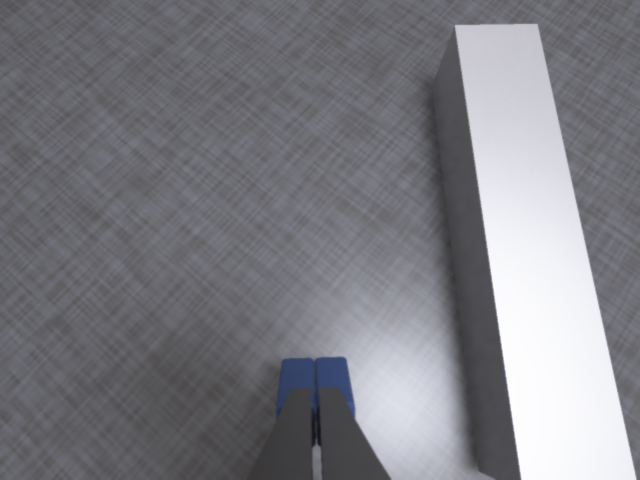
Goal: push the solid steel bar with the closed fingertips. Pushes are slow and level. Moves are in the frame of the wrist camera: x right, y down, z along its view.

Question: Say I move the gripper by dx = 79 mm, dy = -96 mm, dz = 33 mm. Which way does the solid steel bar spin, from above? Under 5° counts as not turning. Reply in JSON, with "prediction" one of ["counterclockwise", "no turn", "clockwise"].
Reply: {"prediction": "clockwise"}
